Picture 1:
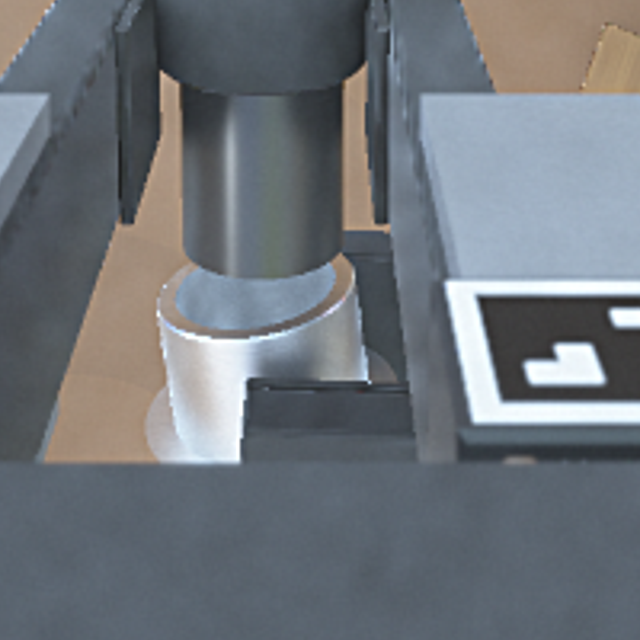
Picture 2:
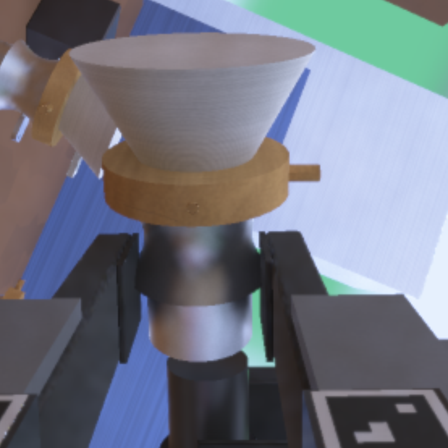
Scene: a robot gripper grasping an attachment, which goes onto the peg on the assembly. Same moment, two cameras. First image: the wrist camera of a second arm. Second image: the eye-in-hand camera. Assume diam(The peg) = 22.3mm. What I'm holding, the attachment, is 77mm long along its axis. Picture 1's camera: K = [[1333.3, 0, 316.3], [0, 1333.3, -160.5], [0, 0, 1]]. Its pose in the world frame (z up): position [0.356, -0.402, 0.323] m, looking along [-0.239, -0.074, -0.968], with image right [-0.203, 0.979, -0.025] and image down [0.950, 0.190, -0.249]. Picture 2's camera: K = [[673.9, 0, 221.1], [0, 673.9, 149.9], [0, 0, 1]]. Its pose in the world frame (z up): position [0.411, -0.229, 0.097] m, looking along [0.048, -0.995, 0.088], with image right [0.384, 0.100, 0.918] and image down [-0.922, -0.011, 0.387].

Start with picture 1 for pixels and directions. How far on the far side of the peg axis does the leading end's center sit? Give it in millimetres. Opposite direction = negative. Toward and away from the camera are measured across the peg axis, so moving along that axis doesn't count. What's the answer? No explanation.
2
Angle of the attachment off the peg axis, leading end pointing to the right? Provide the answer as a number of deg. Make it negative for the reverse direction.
-7
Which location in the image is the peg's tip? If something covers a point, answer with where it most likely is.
[263, 240]
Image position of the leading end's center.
[255, 285]
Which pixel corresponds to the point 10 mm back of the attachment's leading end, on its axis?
[264, 350]
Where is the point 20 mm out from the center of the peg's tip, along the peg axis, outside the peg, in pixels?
[264, 373]
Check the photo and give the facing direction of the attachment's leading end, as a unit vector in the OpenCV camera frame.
[-0.13, -0.98, -0.17]
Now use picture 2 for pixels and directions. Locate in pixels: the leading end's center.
[200, 332]
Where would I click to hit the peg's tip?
[207, 360]
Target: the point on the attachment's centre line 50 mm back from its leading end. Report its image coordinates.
[196, 156]
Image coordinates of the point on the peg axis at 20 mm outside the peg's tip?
[206, 290]
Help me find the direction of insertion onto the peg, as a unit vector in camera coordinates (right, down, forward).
[0.02, 0.99, 0.17]
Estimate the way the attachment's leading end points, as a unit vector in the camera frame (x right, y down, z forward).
[0.02, 0.96, 0.29]
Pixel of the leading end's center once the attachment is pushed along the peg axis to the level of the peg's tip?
[201, 358]
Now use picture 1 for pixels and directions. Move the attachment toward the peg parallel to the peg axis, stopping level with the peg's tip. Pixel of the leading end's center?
[254, 234]
